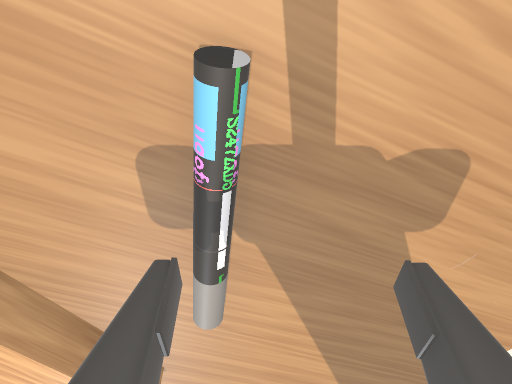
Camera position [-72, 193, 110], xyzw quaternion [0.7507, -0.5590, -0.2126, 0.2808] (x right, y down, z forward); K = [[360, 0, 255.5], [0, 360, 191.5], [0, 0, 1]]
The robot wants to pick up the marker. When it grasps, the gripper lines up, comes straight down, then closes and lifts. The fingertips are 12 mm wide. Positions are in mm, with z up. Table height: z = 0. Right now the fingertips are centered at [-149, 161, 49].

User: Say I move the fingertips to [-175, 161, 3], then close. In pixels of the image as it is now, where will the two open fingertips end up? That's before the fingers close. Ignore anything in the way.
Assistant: [187, 217] and [332, 219]

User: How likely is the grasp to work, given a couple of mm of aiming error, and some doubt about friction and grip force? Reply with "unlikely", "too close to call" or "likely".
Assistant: likely
